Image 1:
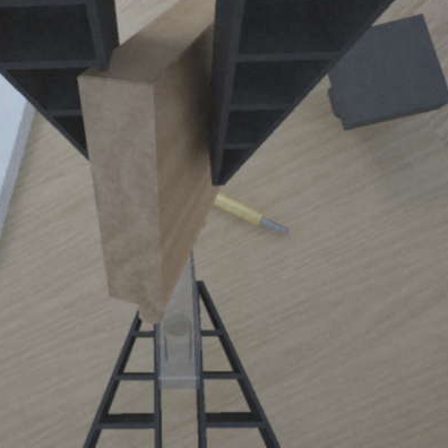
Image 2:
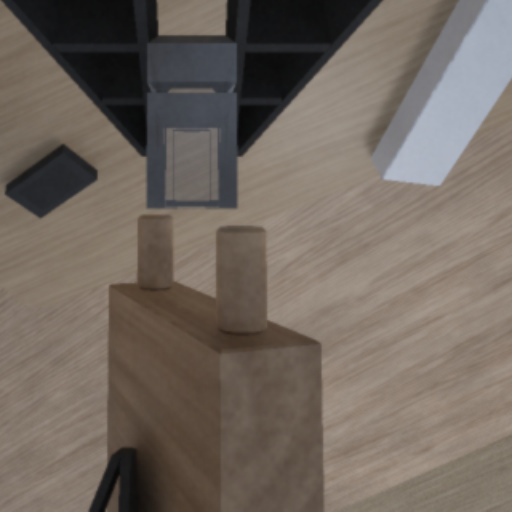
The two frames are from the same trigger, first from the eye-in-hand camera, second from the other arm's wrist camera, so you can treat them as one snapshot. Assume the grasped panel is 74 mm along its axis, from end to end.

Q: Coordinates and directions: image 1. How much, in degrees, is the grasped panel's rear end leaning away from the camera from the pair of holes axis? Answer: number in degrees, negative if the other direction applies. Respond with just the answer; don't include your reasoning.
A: 0.0
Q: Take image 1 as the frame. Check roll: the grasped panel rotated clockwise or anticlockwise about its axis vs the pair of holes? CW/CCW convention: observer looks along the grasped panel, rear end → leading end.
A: clockwise
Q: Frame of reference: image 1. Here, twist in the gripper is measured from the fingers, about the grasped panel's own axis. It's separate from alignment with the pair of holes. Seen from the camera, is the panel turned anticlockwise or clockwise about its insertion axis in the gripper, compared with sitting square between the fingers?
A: Clockwise
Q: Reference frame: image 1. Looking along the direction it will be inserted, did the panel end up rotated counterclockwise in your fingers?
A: No
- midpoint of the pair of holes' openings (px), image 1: (175, 271)
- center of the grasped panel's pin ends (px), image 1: (176, 265)
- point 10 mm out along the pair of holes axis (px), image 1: (175, 248)
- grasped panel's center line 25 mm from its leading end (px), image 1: (174, 202)
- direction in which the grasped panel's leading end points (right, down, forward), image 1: [0.04, 0.82, 0.57]
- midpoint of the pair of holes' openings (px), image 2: (192, 203)
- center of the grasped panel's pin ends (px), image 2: (191, 220)
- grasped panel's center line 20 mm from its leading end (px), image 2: (191, 337)
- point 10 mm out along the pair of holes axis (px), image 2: (192, 261)
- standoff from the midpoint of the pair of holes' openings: 2.8 mm
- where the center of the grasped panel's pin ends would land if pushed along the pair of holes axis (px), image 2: (191, 203)
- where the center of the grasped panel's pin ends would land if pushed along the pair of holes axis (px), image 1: (176, 271)
